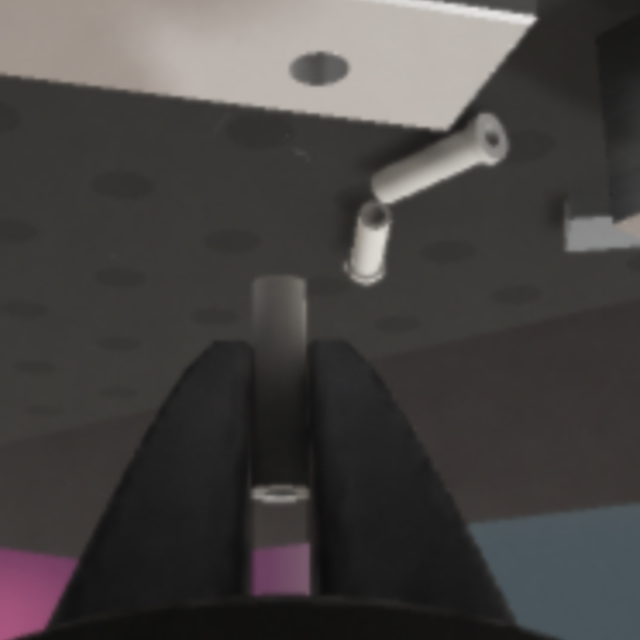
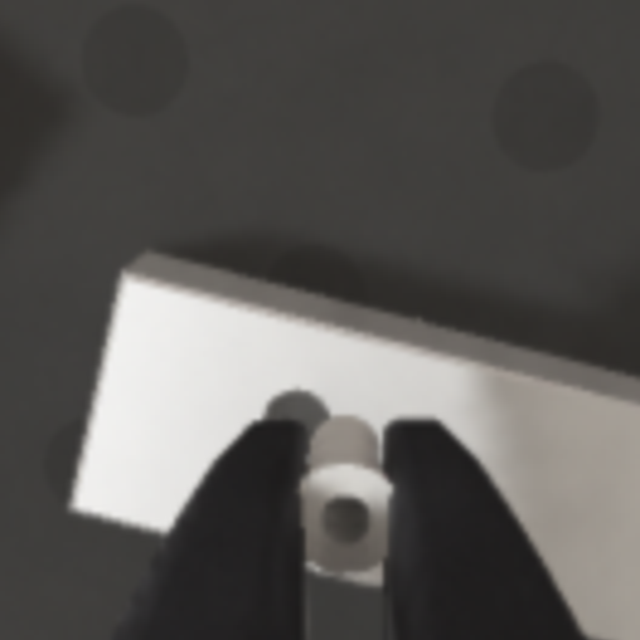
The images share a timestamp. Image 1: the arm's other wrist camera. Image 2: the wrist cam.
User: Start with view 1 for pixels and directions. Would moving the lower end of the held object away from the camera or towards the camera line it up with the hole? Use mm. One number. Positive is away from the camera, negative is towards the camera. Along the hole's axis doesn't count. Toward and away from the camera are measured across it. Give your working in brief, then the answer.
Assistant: Tip at (278, 284), hole at (319, 69)
Gap along the axis ≈ 28.2 mm
Pushed straight in, it lands at (277, 83)
Its miss has a component of 12.8 px away from the camera
Scale that way ≈ 4.2 px/mm
Offset = 12.8 / 4.2 = 3.0 mm
Answer: -3.0
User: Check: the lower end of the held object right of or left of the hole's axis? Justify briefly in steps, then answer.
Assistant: Tip at (278, 284), hole at (319, 69)
Gap along the axis ≈ 28.2 mm
Pushed straight in, it lands at (277, 83)
Its miss has a component of 41.9 px left
Scale that way ≈ 7.74 px/mm
Offset = 41.9 / 7.74 = 5.4 mm
Answer: left
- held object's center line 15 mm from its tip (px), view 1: (279, 401)
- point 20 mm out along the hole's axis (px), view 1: (321, 212)
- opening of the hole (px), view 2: (296, 424)
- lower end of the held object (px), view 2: (345, 449)
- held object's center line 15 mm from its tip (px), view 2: (345, 486)
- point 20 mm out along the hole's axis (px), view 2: (291, 463)
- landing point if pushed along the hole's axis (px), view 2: (344, 395)
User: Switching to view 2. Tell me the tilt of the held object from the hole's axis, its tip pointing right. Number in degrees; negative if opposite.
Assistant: 0
